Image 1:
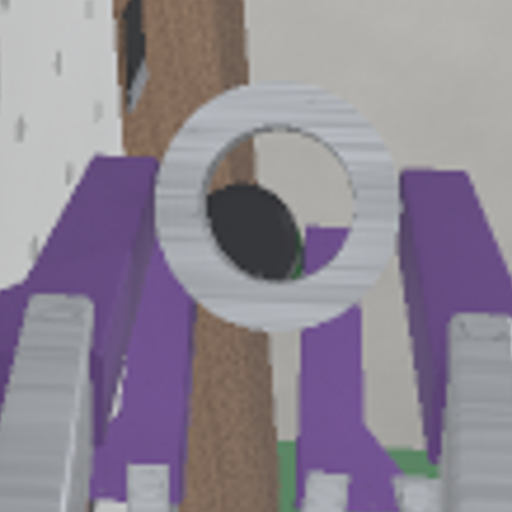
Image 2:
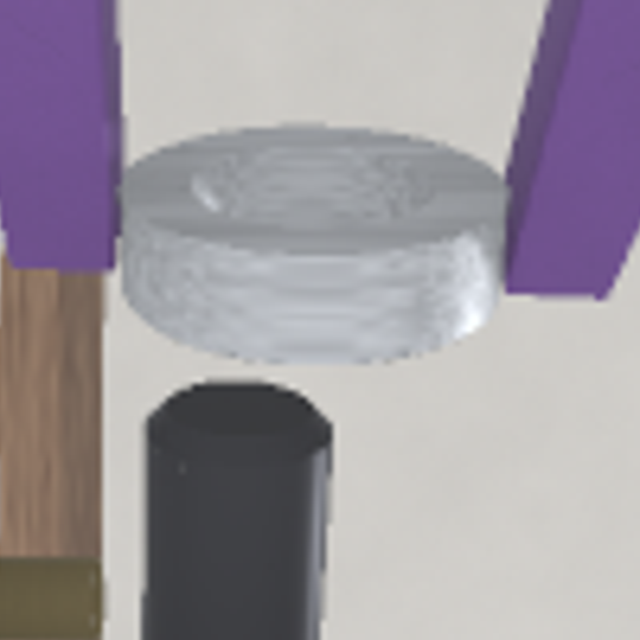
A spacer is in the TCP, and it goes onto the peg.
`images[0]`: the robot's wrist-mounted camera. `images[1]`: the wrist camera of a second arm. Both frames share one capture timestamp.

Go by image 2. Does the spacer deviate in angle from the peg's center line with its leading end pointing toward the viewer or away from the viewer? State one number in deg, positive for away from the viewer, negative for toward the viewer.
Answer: 4

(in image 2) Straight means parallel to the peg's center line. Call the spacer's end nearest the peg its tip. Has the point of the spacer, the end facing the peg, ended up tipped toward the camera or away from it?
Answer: Away from it

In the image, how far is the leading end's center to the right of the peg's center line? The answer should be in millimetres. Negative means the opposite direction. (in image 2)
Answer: 5.9

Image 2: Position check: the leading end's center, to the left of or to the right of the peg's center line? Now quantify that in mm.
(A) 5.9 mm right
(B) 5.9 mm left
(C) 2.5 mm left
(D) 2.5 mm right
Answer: A

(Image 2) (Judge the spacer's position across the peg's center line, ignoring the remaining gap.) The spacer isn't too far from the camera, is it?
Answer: Yes, it is.

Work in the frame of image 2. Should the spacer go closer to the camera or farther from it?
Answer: Closer
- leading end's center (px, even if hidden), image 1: [280, 205]
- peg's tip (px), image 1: [241, 239]
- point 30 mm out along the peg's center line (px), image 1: [230, 223]
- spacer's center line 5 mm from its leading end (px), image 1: [278, 204]
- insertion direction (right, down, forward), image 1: [0.02, 0.23, 0.97]
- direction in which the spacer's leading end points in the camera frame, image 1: [0.05, 0.15, 0.99]
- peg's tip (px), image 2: [239, 407]
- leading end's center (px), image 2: [309, 287]
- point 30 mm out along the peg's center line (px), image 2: [252, 70]
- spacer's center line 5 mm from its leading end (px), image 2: [311, 235]
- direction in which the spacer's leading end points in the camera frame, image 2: [0.00, 0.85, 0.52]
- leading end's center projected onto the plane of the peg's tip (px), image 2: [303, 391]
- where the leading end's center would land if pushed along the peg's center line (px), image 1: [281, 211]

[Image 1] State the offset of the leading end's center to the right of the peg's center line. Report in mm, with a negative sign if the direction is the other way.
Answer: 6.1

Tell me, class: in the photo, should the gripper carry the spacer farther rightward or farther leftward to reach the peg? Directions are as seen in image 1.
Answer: It should carry it farther leftward.
